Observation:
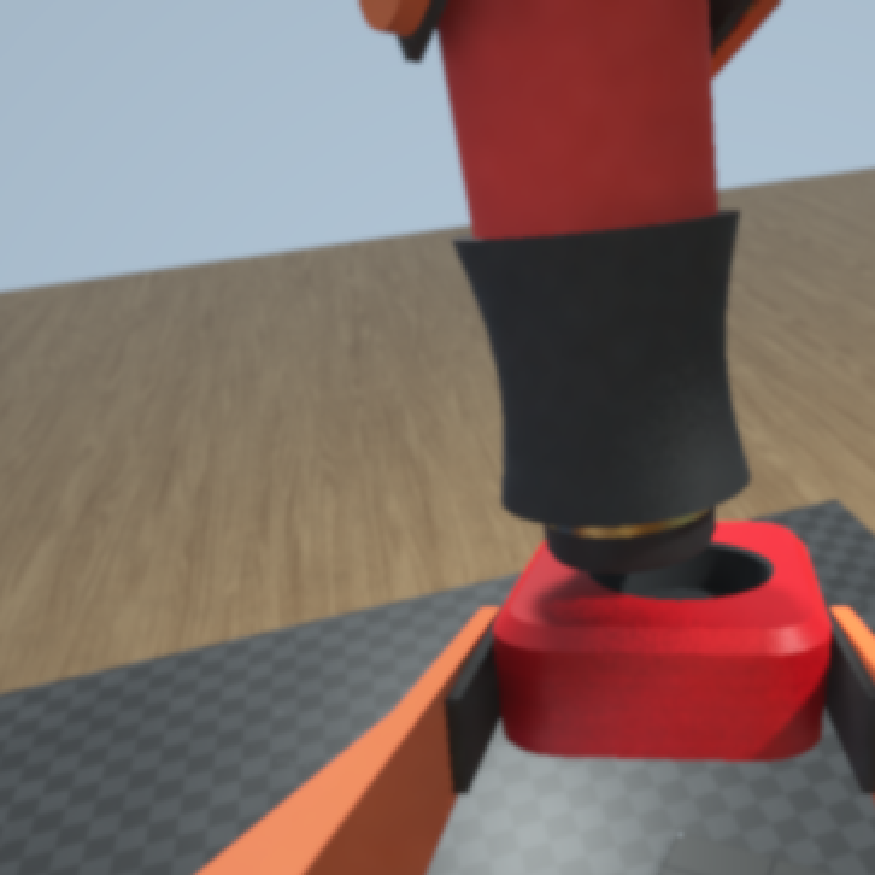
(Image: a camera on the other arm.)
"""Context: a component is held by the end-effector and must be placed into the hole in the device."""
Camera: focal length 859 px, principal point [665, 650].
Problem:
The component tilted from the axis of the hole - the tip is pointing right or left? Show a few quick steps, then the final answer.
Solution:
Tip at [632, 540]
50 mm back along its center line: [579, 78]
If it were straight, that would be at [622, 81]
The difference has a component of 40.9 px left
At about 9.73 px/mm, that's 40.9 / 9.73 = 4.2 mm
Its tail end leans asin(4.2 / 50) = 5° that way, so its tip points right
Final answer: right
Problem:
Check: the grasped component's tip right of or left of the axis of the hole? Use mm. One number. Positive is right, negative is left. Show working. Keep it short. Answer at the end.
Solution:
Tip at [632, 540], hole at [681, 566]
Gap along the axis ≈ 4.7 mm
Pushed straight in, it lands at [632, 575]
Its miss has a component of 48.5 px left
Scale that way ≈ 7.52 px/mm
Offset = 48.5 / 7.52 = 6.4 mm
Final answer: -6.4
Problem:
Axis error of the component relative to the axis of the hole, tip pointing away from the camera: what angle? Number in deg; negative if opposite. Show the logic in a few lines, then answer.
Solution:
If it were straight, the component would be seen about 73° from end-on
It's seen about 69° from end-on
Its tail end leans 73 - 69 = 4° closer to the camera, so its tip points farther from the camera
Final answer: 4
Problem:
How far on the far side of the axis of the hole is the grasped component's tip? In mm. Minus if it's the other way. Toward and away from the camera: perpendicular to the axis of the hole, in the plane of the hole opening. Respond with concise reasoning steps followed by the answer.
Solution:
Tip at [632, 540], hole at [681, 566]
Gap along the axis ≈ 4.7 mm
Pushed straight in, it lands at [632, 575]
Its miss has a component of 8.0 px closer to the camera
Scale that way ≈ 2.49 px/mm
Offset = 8.0 / 2.49 = 3.2 mm
Final answer: -3.2
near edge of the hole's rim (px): [683, 598]
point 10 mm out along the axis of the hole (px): [681, 493]
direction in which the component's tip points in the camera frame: [0.09, 0.87, 0.48]
